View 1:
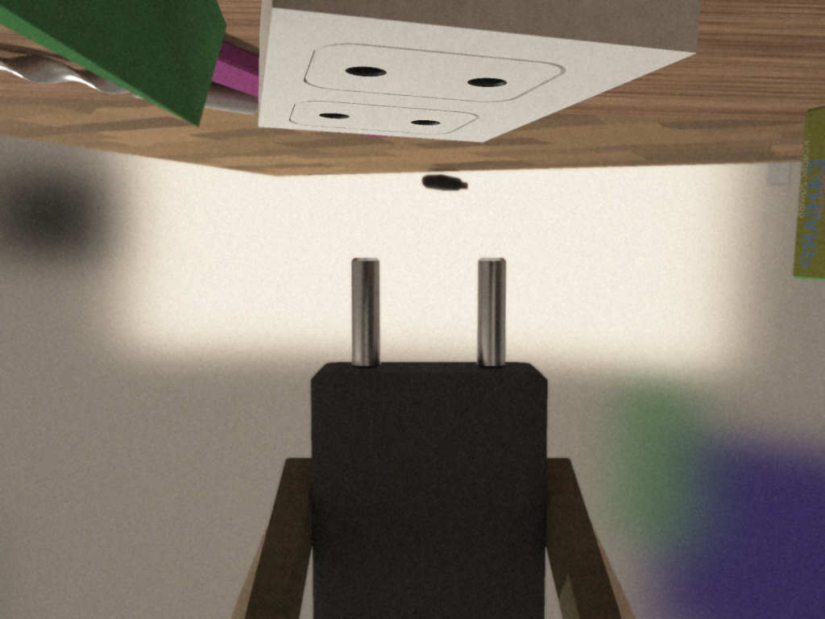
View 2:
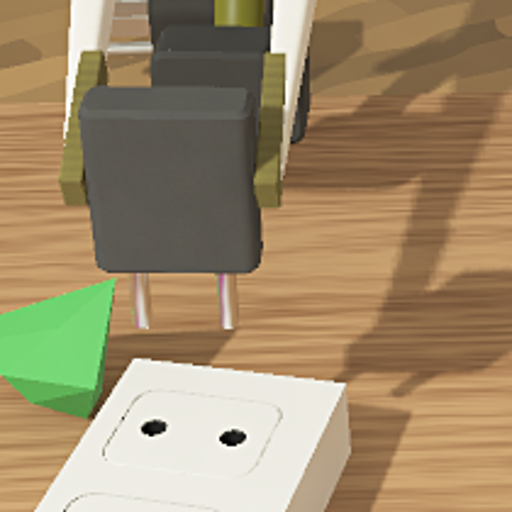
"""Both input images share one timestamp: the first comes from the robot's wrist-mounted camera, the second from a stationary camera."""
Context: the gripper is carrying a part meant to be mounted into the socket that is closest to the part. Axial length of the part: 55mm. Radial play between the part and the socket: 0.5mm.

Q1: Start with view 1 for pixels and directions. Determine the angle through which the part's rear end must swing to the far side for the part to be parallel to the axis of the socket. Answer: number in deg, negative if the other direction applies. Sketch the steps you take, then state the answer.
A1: If it were straight, the part would be seen about 91° from end-on
It's seen about 90° from end-on
Its rear end leans 91 - 90 = 1° to the near side, so its tip points to the far side
Answer: 1
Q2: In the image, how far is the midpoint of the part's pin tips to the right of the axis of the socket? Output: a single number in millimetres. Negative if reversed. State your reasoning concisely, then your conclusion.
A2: Tip at (428, 257), socket at (427, 77)
Gap along the axis ≈ 27.3 mm
Pushed straight in, it lands at (435, 71)
Its miss has a component of 7.3 px right
Scale that way ≈ 6.69 px/mm
Offset = 7.3 / 6.69 = 1.1 mm
Answer: 1.1
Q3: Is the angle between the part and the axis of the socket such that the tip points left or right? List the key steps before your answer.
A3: Tip at (428, 257)
50 mm back along its center line: (428, 580)
If it were straight, that would be at (417, 578)
The difference has a component of 10.7 px right
At about 6.42 px/mm, that's 10.7 / 6.42 = 1.7 mm
Its rear end leans asin(1.7 / 50) = 2° that way, so its tip points left
Answer: left
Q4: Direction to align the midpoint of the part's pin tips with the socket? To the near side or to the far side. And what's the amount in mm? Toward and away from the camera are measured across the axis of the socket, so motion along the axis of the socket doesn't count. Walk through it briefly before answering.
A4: View 1: tip at (428, 257), socket at (427, 77)
View 2: tip at (186, 324), socket at (193, 432)
Let g be the gap along the axis, d the offset away from view 1's camera, and s the offset to the right in view 1
s ≈ 1.1 mm
In view 1 it looks 25.7 mm out along the axis: 0.97 g + 0.22 d = 25.7
In view 2 it looks 23.8 mm out along the axis: 0.8 g - 0.59 d - 0.11 s = 23.8
Solving: g = 27.3 mm, d = -3.5 mm
Answer: 3.5 mm to the far side
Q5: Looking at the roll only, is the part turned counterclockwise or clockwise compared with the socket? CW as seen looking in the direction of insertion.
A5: counterclockwise
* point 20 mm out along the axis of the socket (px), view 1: (423, 209)
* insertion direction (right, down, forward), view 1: [0.03, -1.00, -0.09]
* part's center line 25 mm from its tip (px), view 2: (177, 226)
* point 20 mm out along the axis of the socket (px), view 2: (183, 361)
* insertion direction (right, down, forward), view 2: [0.01, 0.81, 0.58]
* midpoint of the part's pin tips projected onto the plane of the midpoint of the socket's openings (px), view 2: (199, 422)
